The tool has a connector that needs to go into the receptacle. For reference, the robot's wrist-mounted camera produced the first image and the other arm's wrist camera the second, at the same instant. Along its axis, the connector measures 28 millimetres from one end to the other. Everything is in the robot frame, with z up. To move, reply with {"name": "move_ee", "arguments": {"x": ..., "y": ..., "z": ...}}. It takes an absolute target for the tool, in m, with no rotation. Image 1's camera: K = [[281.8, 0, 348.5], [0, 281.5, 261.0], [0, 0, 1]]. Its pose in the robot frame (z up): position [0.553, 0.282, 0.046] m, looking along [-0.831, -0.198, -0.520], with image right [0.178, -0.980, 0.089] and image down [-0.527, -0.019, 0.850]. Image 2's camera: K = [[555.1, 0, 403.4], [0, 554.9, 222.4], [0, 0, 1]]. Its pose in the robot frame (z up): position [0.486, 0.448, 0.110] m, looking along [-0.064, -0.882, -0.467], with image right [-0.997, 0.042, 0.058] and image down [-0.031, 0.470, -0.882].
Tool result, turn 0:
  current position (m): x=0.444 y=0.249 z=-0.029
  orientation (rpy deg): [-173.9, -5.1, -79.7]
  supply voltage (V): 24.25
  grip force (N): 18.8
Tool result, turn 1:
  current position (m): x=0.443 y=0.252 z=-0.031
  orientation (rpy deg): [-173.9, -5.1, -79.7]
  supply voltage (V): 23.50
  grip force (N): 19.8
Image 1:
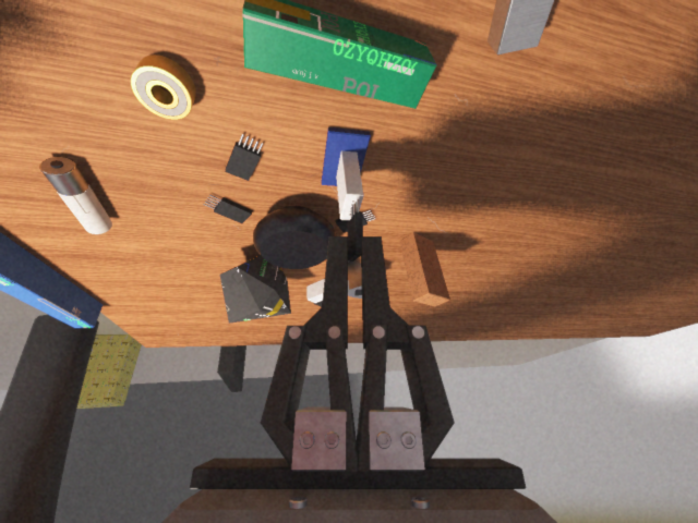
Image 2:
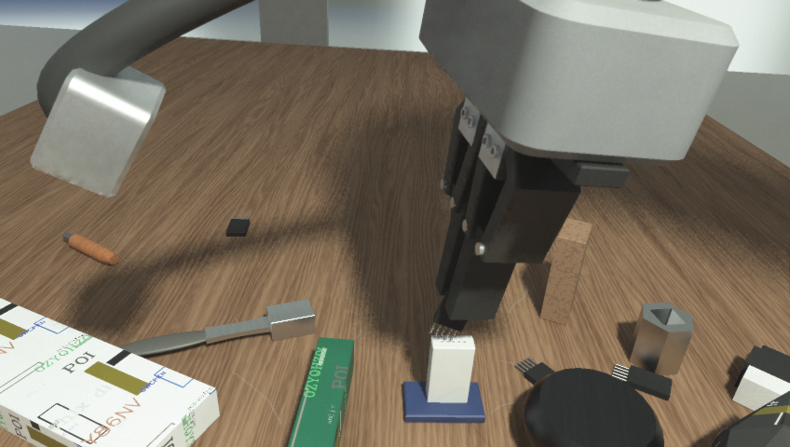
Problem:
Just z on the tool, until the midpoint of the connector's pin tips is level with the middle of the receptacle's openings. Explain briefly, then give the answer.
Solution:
Now at x=0.443 y=0.252 z=-0.031
Move by x=0.000 y=0.000 z=-0.003
x: 0.443 + 0.000 = 0.443
y: 0.252 + 0.000 = 0.252
z: -0.031 - 0.003 = -0.034
Answer: {"name": "move_ee", "arguments": {"x": 0.443, "y": 0.252, "z": -0.034}}
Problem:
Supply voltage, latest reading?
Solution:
23.50 V
